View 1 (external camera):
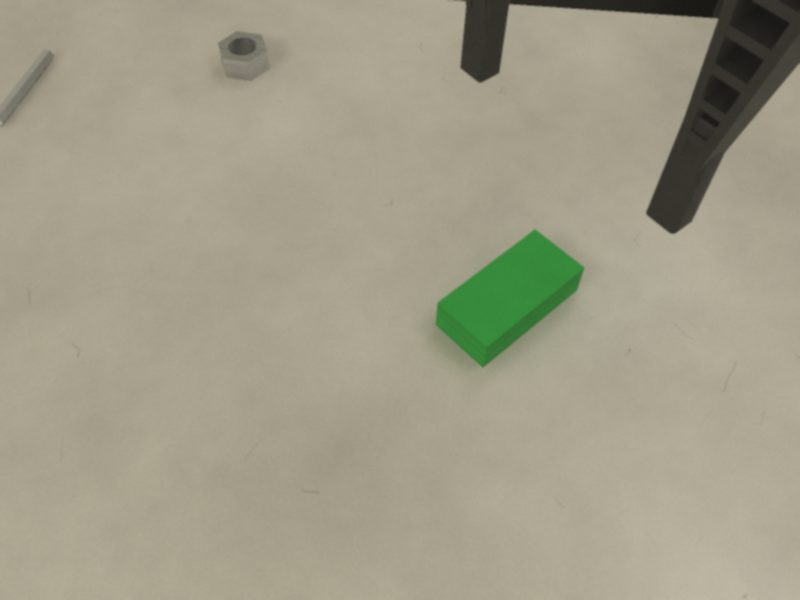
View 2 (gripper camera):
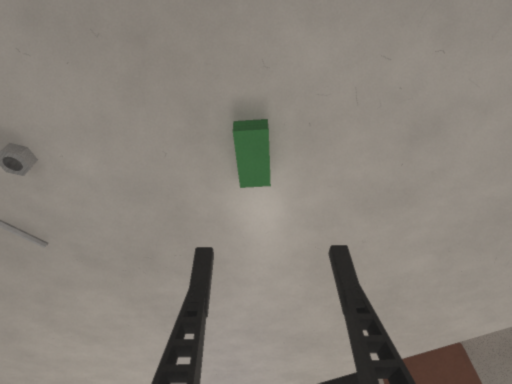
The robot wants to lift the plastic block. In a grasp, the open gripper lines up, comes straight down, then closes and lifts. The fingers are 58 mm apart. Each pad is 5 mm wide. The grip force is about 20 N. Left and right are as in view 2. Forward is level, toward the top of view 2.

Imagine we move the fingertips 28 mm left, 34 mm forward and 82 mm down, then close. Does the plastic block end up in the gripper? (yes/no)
no

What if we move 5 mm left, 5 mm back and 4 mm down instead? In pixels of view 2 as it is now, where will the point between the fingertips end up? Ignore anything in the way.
(261, 249)

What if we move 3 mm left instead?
(265, 250)

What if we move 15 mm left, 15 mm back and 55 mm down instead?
(243, 197)

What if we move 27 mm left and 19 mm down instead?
(220, 222)

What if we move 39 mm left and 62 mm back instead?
(207, 309)

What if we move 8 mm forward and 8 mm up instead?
(273, 252)

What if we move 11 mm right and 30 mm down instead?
(288, 207)

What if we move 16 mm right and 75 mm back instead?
(291, 316)
